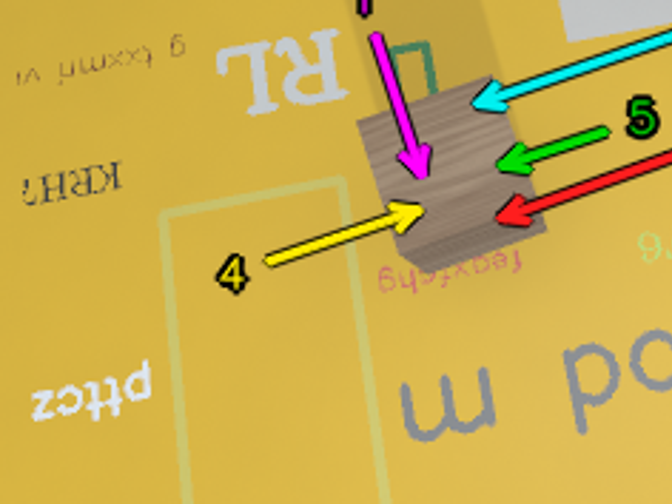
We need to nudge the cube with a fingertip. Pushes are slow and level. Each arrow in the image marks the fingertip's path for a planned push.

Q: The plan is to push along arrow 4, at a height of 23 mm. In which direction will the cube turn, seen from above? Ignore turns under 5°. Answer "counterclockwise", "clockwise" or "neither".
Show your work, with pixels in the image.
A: The push goes from [269, 261] to [417, 210].
In the image, it goes mostly right.
The center of mass is at [458, 179]. Projected to the push's height, it's at [451, 169].
The push's line passes below the center of mass.
Pushing right, below the center of mass, turns it counterclockwise.
Answer: counterclockwise
